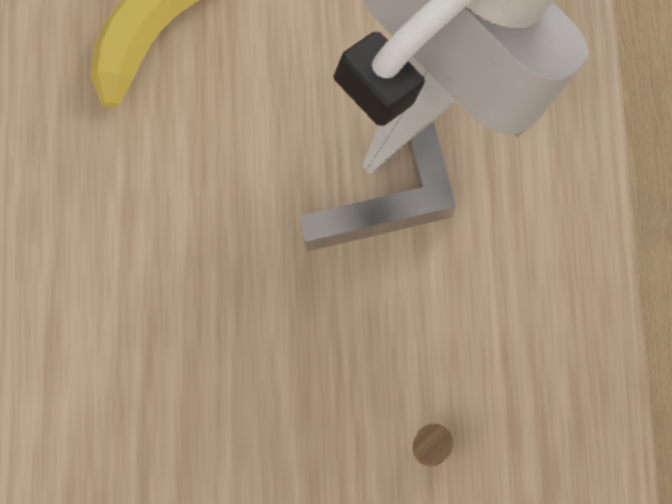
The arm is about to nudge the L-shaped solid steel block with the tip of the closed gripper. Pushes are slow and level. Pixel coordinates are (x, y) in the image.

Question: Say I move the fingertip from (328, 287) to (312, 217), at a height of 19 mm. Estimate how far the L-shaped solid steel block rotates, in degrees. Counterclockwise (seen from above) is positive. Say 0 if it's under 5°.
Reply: -19
